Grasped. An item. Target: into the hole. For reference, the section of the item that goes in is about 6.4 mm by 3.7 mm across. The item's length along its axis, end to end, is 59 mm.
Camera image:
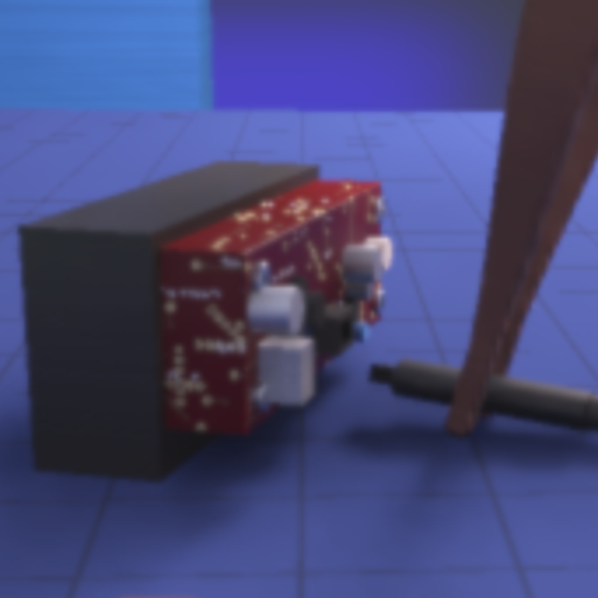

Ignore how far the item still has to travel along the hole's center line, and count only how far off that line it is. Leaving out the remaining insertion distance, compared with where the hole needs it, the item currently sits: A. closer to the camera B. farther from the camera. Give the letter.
B
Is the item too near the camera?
No
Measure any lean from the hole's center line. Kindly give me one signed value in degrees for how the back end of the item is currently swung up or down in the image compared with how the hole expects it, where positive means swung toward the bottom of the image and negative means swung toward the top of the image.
+6°
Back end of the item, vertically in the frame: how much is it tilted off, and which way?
6°, down
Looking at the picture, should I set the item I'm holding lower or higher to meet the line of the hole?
higher
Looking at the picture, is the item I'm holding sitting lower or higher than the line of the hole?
lower
